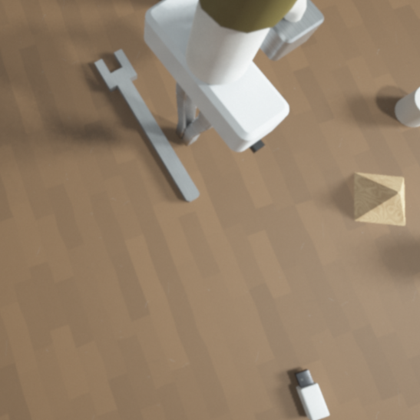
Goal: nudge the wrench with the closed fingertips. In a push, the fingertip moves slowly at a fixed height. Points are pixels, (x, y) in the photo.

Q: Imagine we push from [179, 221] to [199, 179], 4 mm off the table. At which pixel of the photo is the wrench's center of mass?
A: [145, 119]

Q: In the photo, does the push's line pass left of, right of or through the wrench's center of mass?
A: Right of it

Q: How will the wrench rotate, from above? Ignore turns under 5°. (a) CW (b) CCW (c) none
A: b
